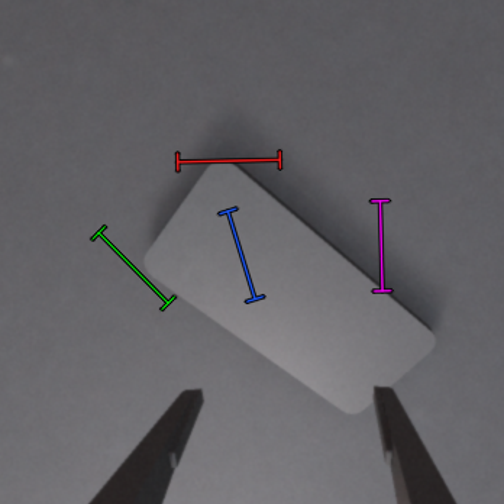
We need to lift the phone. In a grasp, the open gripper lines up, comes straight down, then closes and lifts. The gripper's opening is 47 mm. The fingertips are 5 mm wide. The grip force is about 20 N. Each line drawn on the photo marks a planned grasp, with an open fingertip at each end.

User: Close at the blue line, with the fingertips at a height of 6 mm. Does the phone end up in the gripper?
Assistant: No.
